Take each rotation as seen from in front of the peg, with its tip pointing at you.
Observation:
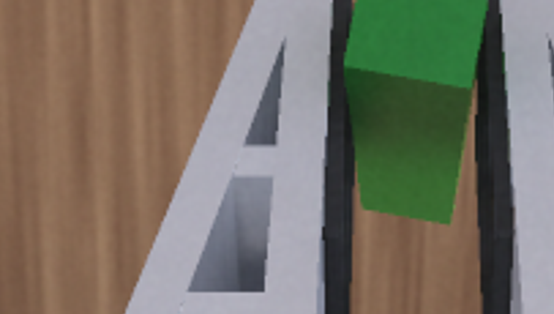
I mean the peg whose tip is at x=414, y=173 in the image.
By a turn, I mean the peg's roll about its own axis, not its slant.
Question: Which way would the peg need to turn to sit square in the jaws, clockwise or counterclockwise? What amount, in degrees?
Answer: 10 degrees clockwise
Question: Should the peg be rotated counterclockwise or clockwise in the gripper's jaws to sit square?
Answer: clockwise
